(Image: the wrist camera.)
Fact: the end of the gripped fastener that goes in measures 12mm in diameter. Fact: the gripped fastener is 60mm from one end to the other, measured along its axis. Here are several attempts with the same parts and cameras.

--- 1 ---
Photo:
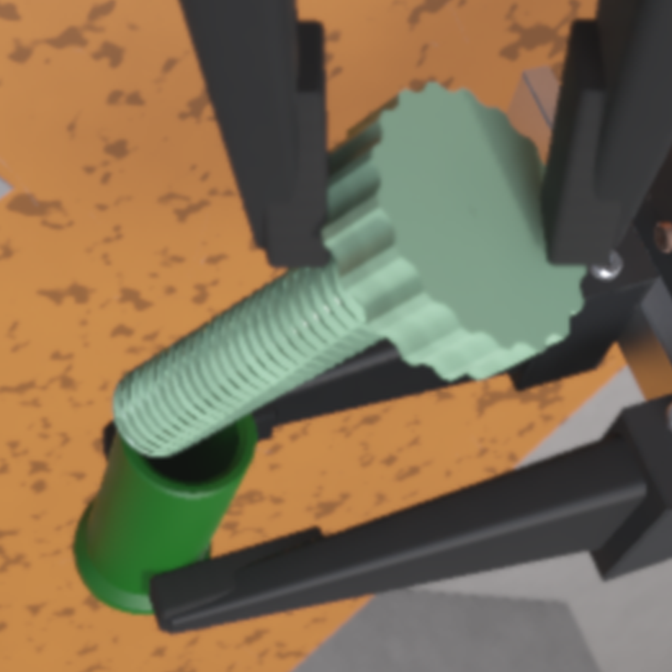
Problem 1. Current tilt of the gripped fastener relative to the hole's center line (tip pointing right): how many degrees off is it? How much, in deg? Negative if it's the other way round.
-24

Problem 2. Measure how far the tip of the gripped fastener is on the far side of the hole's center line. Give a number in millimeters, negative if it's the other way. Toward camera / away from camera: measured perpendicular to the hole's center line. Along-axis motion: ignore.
-1.9

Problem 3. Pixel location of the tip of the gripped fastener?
(150, 412)

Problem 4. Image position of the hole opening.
(189, 432)

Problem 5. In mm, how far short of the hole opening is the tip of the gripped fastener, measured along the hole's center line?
4.9 mm

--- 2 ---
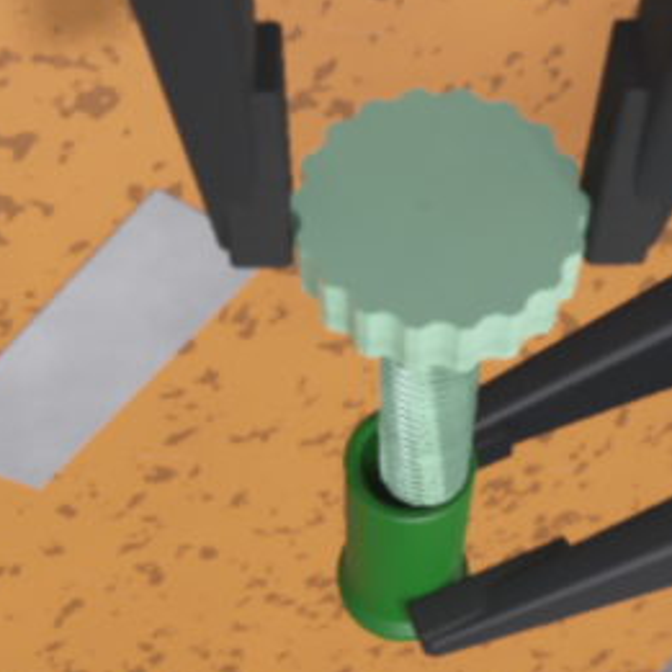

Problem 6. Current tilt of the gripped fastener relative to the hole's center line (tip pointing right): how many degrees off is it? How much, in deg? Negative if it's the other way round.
1

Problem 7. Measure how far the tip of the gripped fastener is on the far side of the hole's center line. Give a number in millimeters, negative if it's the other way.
-1.5

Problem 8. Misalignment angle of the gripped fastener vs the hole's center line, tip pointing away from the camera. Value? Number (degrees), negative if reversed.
2

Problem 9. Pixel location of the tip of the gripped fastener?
(423, 465)

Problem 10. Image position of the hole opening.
(410, 459)

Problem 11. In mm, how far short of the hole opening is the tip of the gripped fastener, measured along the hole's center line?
1.4 mm

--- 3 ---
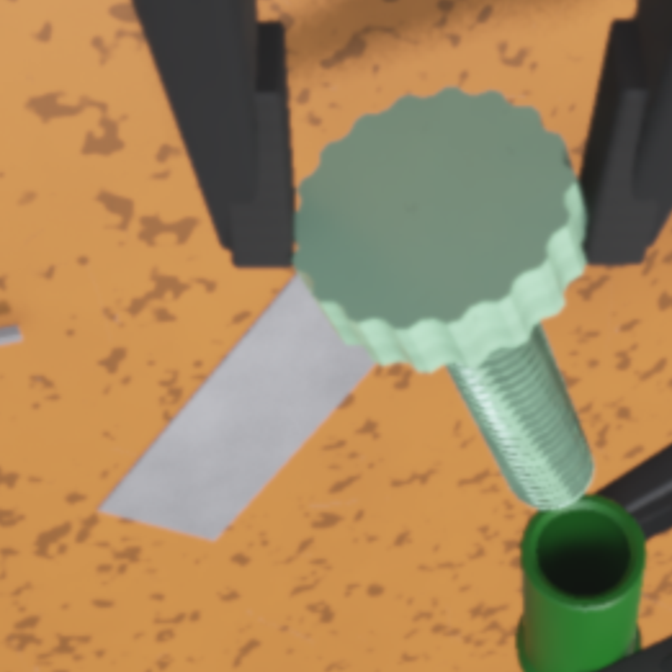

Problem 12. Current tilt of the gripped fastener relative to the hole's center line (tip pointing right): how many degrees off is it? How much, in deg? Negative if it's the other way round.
11

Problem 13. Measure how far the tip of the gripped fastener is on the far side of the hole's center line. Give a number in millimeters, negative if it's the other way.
1.2

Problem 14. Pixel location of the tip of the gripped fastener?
(550, 470)

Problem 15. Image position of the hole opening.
(583, 549)

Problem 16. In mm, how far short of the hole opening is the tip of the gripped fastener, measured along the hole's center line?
23.1 mm

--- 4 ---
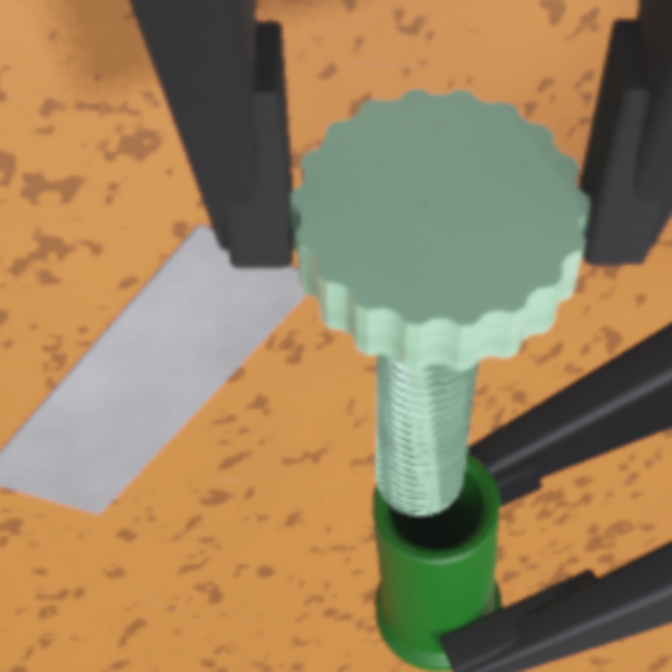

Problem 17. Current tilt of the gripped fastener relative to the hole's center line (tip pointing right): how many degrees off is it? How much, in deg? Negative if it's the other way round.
-3

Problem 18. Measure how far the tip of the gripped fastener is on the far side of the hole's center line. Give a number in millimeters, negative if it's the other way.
-1.6

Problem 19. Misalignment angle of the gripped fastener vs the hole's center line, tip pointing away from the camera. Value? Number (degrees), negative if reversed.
0

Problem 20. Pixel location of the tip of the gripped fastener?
(419, 475)

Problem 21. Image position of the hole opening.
(435, 502)

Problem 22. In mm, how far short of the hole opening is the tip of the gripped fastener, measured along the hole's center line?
12.0 mm

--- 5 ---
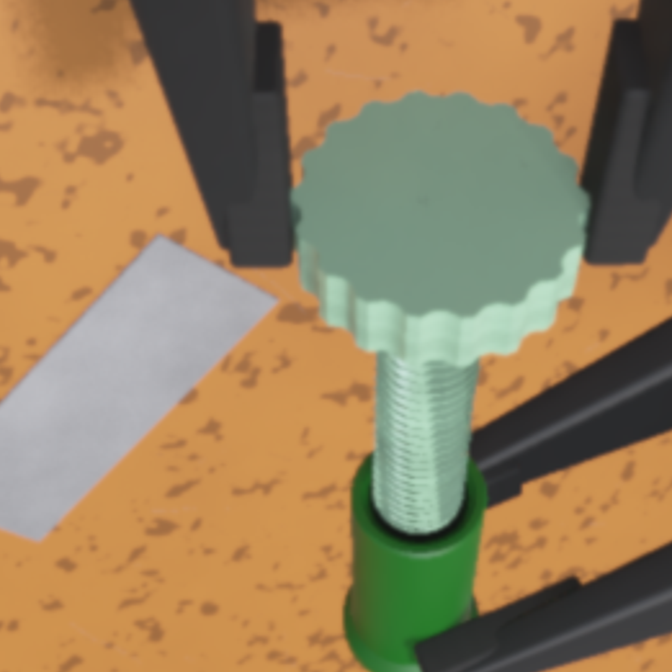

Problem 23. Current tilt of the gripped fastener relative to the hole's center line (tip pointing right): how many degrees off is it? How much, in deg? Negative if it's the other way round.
0

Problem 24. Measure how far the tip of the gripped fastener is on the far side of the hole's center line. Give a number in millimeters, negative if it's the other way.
-0.1

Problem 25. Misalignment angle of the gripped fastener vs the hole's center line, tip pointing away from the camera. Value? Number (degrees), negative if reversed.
0

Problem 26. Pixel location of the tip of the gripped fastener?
(417, 493)

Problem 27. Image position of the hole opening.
(418, 493)

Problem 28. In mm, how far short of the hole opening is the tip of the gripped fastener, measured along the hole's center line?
0.2 mm

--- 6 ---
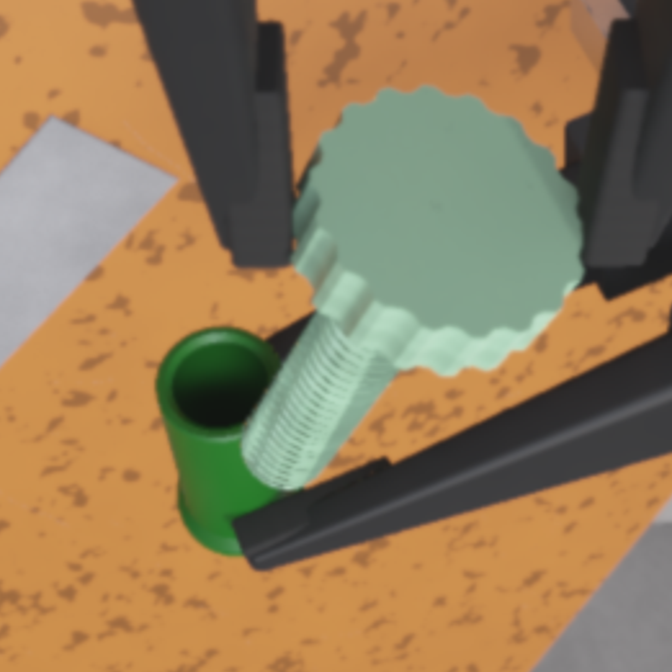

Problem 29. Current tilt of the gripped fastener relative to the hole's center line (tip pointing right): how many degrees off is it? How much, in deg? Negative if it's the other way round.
-18

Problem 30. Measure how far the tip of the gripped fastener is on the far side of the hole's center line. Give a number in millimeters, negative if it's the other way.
-13.6

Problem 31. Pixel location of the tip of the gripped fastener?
(282, 448)

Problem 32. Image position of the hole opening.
(219, 381)

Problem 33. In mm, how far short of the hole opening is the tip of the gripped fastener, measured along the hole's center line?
4.2 mm

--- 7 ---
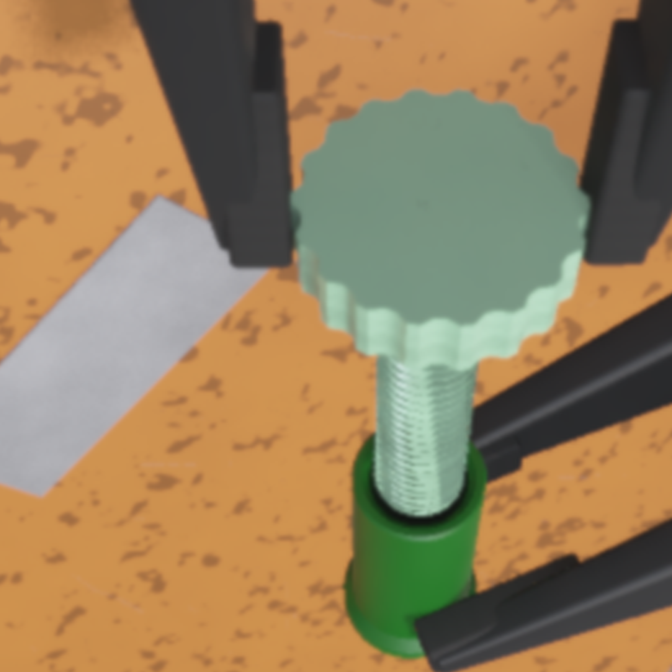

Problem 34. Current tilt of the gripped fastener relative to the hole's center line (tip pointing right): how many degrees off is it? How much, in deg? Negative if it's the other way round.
0

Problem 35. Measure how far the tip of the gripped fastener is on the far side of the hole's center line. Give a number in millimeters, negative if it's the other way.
0.0

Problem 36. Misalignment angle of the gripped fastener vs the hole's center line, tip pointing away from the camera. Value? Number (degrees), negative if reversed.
0

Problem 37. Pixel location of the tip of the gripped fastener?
(419, 475)

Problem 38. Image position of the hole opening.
(418, 476)

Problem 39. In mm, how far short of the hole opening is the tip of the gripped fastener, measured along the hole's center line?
0.2 mm

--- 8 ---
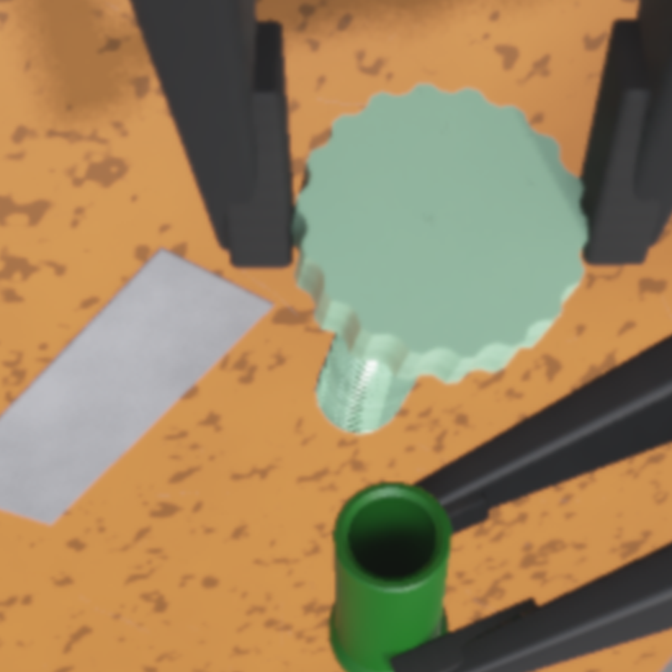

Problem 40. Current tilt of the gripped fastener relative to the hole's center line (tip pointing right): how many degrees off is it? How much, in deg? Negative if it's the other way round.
-9

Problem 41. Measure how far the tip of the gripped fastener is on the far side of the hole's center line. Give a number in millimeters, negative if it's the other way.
7.6

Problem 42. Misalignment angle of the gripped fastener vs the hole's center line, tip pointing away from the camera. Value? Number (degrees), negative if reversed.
12

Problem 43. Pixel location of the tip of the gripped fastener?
(357, 393)

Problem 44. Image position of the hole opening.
(392, 534)

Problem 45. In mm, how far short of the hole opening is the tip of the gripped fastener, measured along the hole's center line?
29.7 mm
